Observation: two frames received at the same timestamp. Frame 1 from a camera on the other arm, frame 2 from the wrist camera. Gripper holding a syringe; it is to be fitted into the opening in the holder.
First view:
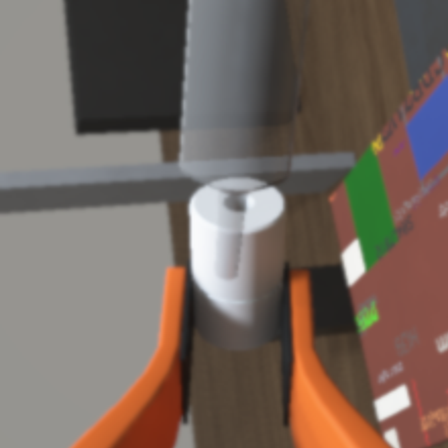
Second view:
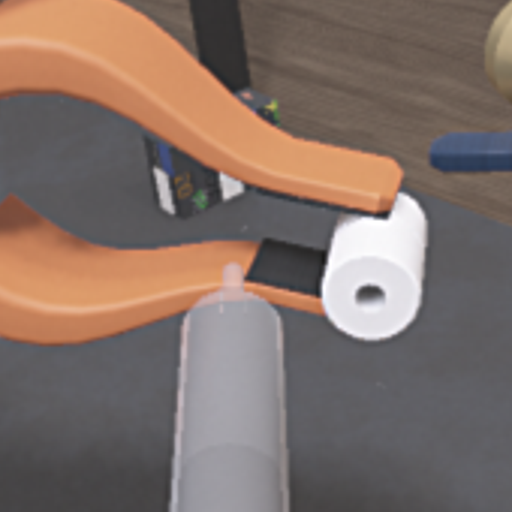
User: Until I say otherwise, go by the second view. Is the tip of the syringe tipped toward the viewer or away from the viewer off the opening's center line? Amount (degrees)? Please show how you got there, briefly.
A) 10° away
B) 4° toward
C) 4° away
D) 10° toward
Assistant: Tip at (233, 272)
30 mm back along its center line: (231, 398)
If it were straight, that would be at (194, 378)
The difference has a component of 12.3 px away from the viewer
At about 6.64 px/mm, that's 12.3 / 6.64 = 1.9 mm
Its rear end leans asin(1.9 / 30) = 4° that way, so its tip points toward the viewer
Answer: B
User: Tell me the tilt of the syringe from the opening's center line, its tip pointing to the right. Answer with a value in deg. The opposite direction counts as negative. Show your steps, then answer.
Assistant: Tip at (233, 272)
30 mm back along its center line: (231, 398)
If it were straight, that would be at (194, 378)
The difference has a component of 39.9 px to the right
At about 7.91 px/mm, that's 39.9 / 7.91 = 5.0 mm
Its rear end leans asin(5.0 / 30) = 10° that way, so its tip points to the left
Answer: -10
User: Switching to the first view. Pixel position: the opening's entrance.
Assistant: (238, 202)
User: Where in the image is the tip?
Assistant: (225, 274)
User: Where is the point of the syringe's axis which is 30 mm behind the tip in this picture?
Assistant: (245, 50)
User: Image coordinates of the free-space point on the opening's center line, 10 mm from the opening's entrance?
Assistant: (238, 145)
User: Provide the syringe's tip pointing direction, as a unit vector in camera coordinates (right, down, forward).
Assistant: [-0.07, 0.91, 0.42]
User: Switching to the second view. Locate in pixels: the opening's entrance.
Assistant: (370, 298)
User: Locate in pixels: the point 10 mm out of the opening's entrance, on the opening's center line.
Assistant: (365, 331)
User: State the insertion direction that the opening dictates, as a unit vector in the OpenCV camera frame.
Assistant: [0.17, -0.53, 0.83]
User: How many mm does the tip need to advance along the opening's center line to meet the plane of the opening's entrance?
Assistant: 2.7 mm
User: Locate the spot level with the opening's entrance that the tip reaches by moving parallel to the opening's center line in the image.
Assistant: (236, 263)
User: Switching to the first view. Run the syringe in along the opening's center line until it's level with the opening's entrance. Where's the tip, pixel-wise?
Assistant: (225, 290)
